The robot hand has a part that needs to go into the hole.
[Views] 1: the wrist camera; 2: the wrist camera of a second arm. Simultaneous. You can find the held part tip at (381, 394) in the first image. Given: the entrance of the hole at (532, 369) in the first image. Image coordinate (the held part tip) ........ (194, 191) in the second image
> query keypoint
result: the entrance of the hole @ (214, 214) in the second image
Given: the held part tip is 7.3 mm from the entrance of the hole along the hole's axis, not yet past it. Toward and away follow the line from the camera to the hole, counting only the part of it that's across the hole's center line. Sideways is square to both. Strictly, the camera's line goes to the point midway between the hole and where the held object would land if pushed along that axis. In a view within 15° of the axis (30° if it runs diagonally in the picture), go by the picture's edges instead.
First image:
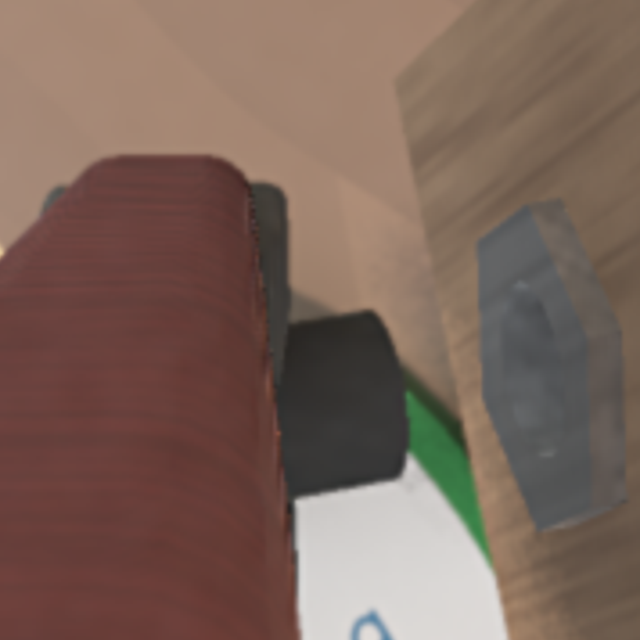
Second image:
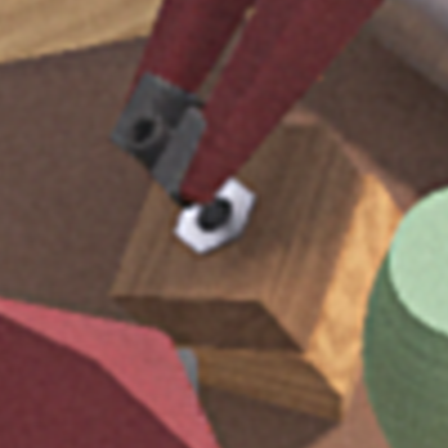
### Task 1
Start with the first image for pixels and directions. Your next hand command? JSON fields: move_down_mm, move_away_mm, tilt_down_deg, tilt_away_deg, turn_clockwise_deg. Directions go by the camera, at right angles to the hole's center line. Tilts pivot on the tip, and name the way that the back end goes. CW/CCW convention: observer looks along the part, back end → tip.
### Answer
{"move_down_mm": 0.1, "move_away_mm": -0.1, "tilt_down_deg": 0, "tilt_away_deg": 0, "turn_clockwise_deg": 0}
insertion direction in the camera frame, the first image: [0.93, -0.09, 0.36]
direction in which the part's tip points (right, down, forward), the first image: [0.93, -0.10, 0.36]
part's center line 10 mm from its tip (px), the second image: (166, 159)
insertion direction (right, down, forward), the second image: [0.42, 0.46, 0.78]
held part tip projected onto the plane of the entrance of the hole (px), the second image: (213, 214)
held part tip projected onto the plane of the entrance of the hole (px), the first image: (531, 368)
